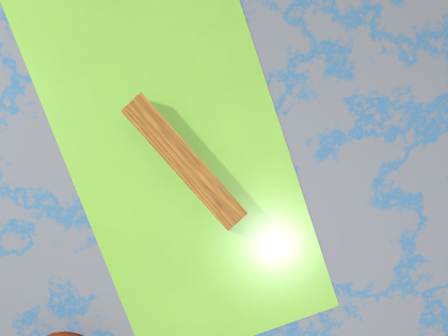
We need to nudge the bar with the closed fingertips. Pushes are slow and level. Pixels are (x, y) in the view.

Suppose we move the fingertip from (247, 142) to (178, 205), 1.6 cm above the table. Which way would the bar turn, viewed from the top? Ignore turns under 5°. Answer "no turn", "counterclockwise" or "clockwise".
clockwise
